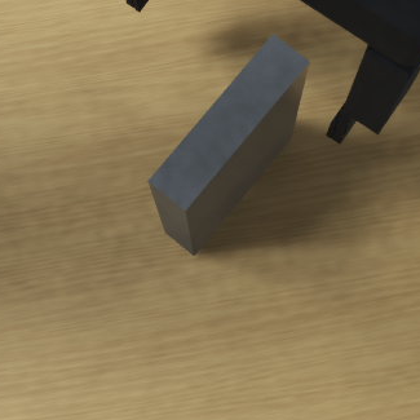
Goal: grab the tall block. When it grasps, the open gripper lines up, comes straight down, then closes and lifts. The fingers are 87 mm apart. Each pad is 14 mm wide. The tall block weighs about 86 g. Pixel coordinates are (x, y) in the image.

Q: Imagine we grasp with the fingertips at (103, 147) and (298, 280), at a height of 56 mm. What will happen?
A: It's held firmly, and lifts cleanly.
